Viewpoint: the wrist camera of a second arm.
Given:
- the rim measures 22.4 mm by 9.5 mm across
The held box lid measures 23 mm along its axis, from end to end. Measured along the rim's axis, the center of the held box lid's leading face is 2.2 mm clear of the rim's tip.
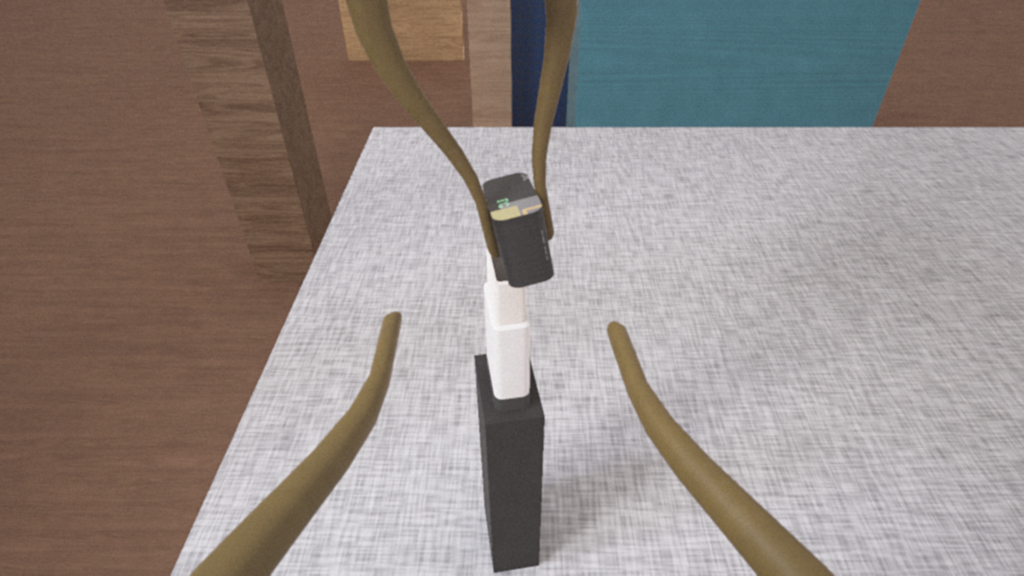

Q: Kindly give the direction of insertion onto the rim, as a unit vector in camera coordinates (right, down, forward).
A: [0.01, 0.78, 0.63]
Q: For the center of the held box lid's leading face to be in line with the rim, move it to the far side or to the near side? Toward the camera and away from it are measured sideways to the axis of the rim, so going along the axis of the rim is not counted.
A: far side
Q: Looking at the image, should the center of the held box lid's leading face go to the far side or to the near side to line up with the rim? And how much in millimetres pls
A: 3.0 mm to the far side
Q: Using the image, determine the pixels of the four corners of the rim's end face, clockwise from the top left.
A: [485, 242], [514, 240], [526, 281], [495, 285]
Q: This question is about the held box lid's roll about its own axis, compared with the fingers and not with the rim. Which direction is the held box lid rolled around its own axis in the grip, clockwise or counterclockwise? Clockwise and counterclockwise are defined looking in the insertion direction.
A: clockwise
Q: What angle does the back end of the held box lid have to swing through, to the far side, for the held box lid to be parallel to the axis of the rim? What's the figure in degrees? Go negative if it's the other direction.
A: -3
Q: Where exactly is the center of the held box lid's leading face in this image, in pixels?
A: [525, 261]
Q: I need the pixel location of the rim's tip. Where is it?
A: [505, 261]
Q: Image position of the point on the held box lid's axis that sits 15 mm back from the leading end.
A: [515, 219]
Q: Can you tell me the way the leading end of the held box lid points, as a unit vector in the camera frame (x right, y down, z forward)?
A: [0.19, 0.80, 0.57]
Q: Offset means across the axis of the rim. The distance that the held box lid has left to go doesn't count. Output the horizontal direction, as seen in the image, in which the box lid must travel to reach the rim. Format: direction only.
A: left
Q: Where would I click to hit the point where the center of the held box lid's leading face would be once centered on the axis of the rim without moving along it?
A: [505, 255]
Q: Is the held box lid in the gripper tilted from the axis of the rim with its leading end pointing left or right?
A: right
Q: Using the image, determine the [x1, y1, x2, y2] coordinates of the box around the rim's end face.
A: [485, 240, 526, 285]
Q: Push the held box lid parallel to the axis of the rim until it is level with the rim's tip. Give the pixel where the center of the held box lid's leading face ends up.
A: [525, 267]
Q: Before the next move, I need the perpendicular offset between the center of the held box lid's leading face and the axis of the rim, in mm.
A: 6.8
